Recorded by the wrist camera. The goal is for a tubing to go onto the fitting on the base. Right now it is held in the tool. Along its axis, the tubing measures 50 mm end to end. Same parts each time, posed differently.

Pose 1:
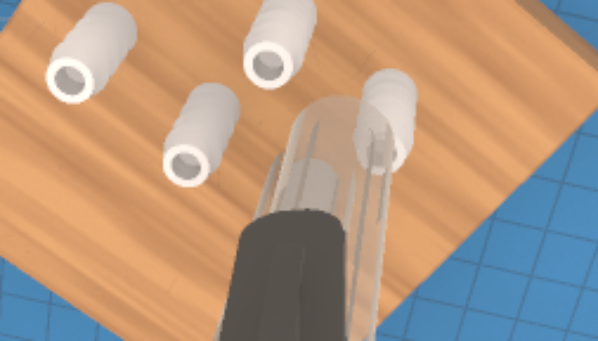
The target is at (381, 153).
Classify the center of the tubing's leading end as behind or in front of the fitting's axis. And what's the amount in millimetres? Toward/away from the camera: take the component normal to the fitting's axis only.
2 mm in front

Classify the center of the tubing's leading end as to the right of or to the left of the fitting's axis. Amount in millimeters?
6 mm left

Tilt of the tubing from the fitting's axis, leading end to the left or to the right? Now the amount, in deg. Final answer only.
1 deg left

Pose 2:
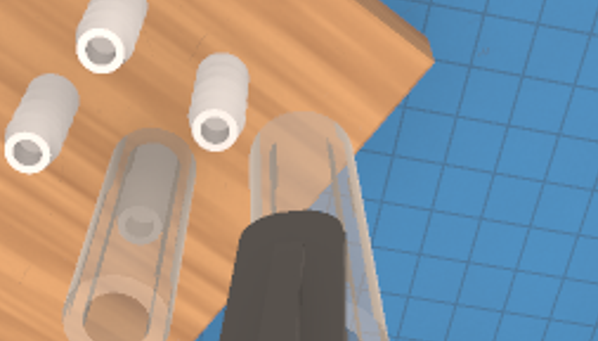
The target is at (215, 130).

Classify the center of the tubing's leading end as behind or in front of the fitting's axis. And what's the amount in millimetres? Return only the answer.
2 mm in front

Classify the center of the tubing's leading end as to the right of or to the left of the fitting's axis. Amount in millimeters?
13 mm right

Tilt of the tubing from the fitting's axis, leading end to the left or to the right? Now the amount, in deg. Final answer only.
2 deg left

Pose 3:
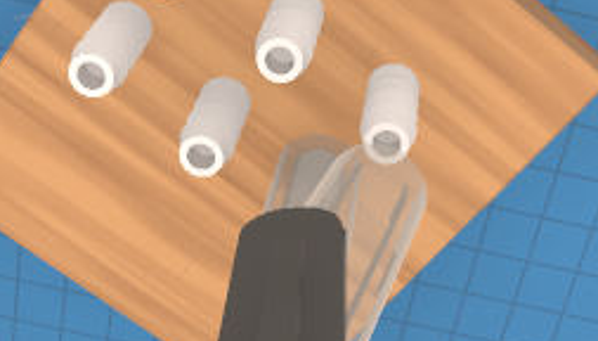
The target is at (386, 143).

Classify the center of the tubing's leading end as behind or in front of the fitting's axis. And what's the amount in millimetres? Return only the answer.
2 mm behind

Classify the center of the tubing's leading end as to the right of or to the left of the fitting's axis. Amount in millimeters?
1 mm left

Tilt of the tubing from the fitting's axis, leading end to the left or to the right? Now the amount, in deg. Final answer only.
8 deg right

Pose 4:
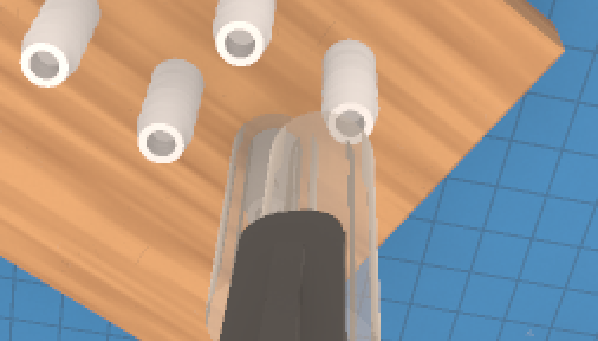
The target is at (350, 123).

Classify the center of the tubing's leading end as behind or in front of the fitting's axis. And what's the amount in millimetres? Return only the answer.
0 mm

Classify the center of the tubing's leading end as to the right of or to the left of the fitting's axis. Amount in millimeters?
4 mm left

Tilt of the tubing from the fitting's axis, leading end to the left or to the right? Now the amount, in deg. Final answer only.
1 deg right

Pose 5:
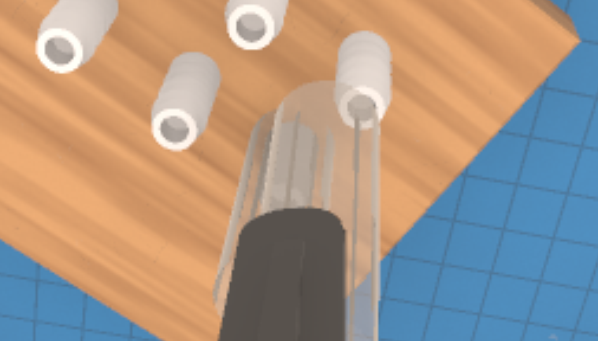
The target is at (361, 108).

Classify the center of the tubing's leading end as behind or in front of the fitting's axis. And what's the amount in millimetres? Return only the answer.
2 mm in front

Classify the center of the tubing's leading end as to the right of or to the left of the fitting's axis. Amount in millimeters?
5 mm left

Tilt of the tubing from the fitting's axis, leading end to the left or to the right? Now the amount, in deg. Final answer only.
1 deg left

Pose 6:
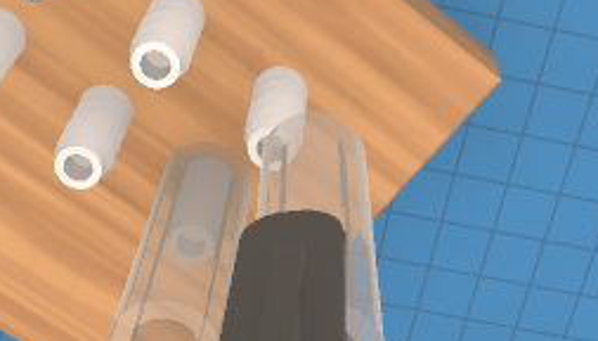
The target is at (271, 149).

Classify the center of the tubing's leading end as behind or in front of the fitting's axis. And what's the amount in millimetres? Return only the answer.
1 mm in front

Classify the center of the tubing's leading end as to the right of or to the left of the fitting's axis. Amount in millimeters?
6 mm right

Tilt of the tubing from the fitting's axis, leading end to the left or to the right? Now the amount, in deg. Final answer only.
2 deg left
